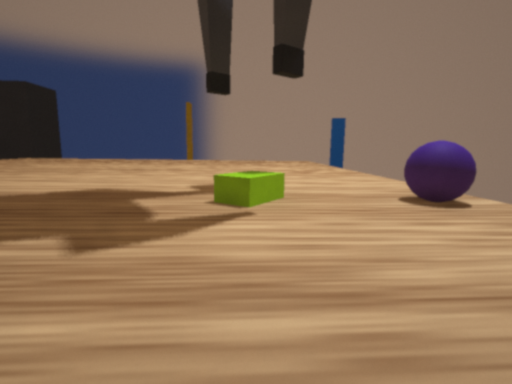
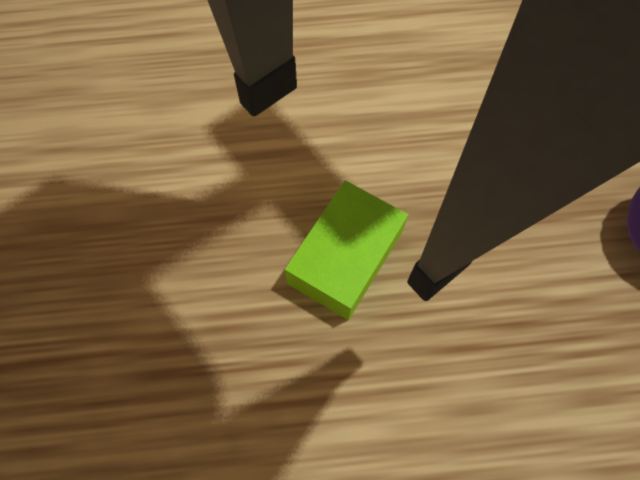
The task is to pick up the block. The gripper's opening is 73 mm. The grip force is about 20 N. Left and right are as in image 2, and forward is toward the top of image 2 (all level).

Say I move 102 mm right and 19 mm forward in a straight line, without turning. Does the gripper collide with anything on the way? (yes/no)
no
